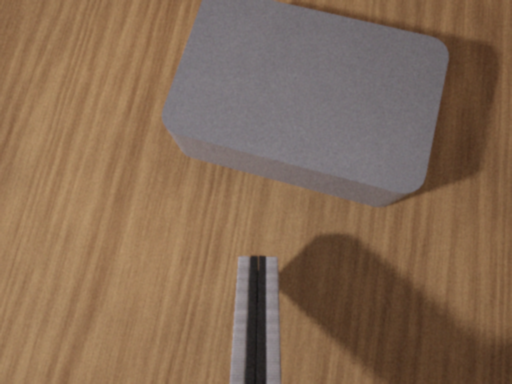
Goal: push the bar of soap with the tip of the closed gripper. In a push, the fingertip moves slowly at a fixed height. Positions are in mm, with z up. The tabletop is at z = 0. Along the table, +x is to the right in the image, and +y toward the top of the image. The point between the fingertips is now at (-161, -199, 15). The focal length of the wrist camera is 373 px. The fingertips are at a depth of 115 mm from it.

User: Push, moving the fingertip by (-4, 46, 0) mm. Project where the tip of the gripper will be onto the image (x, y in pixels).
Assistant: (247, 131)

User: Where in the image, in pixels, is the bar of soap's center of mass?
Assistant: (302, 101)

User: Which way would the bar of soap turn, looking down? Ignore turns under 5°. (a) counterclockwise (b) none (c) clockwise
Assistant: c

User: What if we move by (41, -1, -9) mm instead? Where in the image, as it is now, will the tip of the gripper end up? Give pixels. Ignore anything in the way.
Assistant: (382, 274)

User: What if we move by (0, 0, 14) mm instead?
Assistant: (257, 272)

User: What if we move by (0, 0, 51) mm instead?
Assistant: (251, 272)
